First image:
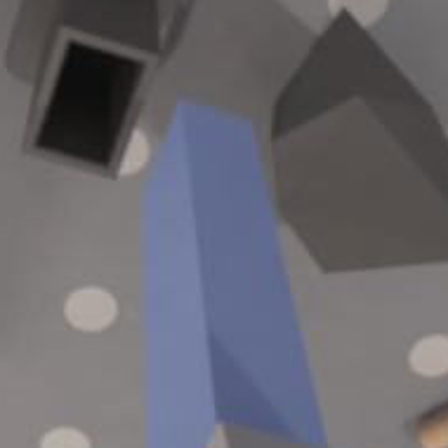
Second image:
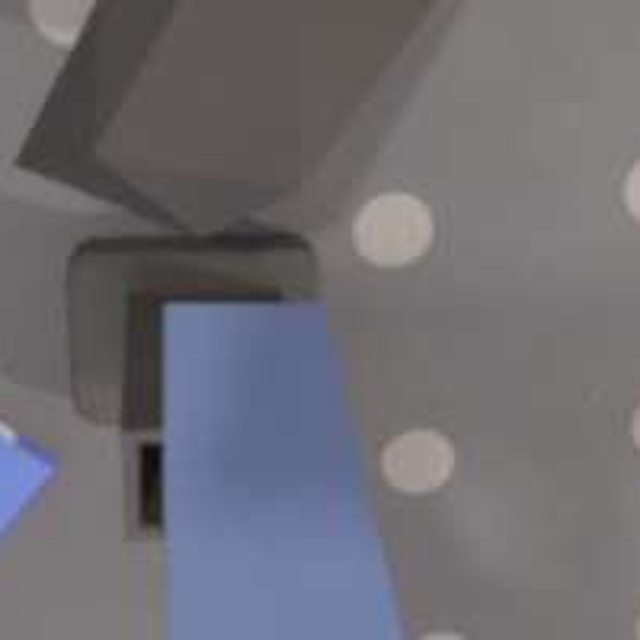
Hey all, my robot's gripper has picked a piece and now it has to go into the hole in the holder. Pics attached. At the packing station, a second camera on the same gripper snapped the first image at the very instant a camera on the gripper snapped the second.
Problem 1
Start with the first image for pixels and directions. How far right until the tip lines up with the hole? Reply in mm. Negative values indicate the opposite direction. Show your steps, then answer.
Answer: Tip at [194, 158], hole at [89, 105]
Gap along the axis ≈ 0.2 mm
Pushed straight in, it lands at [194, 158]
Its miss has a component of 103.4 px right
Scale that way ≈ 5.56 px/mm
Offset = 103.4 / 5.56 = 18.6 mm
Answer: -18.6

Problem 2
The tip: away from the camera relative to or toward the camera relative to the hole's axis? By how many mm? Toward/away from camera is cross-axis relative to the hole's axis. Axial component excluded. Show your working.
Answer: The first image: tip at [194, 158], hole at [89, 105]
The second image: tip at [242, 349], hole at [213, 485]
Let g be the gap along the axis, d the offset away from the first image's camera, and s the offset to the right in the first image
s ≈ 18.6 mm
In the first image it looks 8.0 mm out along the axis: 0.4 g + 0.91 d - 0.11 s = 8.0
In the second image it looks -17.9 mm out along the axis: 0.52 g - 0.25 d - 0.82 s = -17.9
Solving: g = 0.2 mm, d = 11.0 mm
Answer: Away, 11.0 mm
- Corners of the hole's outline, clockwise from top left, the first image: [69, 40], [145, 63], [108, 167], [35, 146]
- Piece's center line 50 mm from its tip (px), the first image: [213, 313]
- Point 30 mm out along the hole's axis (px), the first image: [83, 183]
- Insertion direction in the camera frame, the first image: [-0.04, -0.46, 0.89]
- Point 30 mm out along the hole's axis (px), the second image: [221, 611]
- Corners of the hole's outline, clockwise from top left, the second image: [136, 444], [290, 441], [289, 524], [139, 528]
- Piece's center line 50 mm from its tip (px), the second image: [266, 558]
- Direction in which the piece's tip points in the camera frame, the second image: [-0.04, -0.46, 0.89]
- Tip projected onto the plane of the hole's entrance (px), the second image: [242, 349]
